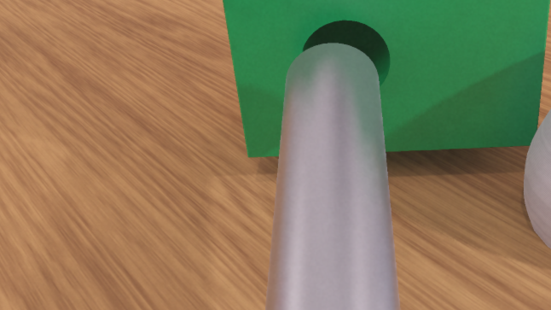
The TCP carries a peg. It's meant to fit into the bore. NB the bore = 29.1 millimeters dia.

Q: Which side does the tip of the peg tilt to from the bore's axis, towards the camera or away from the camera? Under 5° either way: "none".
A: towards
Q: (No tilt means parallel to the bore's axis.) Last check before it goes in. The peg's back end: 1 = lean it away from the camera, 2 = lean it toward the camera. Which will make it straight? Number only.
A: 2
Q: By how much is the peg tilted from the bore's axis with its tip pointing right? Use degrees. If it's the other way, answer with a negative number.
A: -2
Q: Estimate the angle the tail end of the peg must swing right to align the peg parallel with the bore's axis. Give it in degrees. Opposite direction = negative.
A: -2
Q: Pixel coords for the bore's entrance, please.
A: (345, 62)
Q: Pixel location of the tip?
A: (332, 83)
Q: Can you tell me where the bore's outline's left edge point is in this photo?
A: (300, 60)
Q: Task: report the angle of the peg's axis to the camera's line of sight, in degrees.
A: 33°
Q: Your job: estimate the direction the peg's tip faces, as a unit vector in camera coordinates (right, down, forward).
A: [0.06, -0.64, 0.77]
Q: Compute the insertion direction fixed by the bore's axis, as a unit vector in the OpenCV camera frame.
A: [0.11, -0.55, 0.83]
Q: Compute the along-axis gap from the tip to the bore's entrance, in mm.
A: 14 mm
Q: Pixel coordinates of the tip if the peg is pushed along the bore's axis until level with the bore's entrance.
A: (333, 64)
